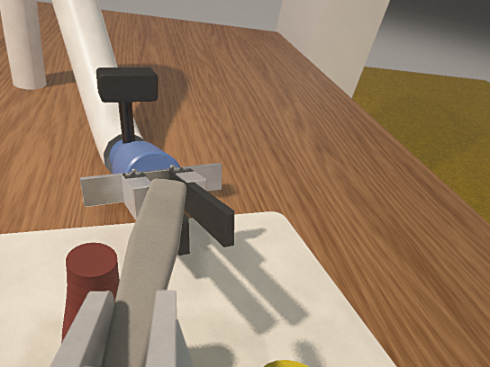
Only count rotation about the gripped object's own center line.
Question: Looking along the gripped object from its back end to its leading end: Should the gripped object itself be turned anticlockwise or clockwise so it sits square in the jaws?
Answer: anticlockwise
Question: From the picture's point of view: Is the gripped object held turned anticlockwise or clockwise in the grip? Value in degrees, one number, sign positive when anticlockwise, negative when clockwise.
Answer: -7
